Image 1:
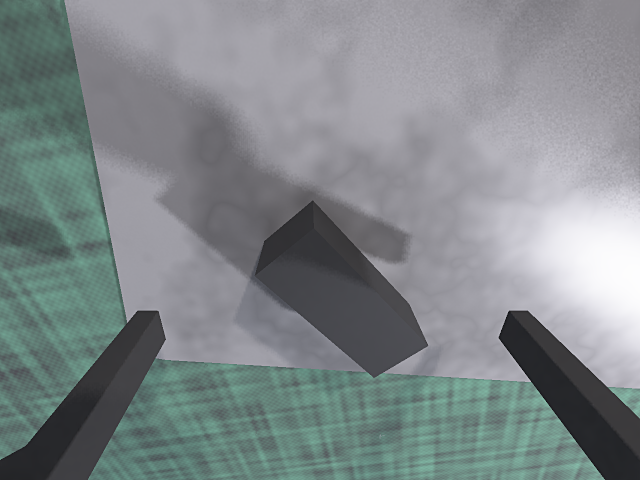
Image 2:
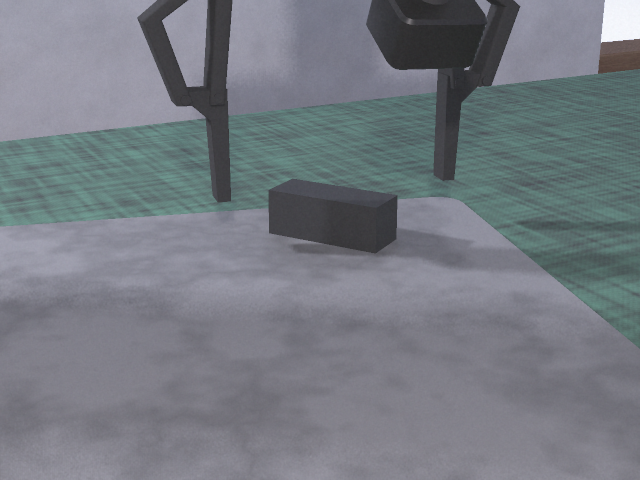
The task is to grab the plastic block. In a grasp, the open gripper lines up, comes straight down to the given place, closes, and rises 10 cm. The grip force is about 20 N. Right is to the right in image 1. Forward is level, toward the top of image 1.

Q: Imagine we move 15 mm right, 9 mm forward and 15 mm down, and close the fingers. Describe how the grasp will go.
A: It's held firmly, and lifts cleanly.
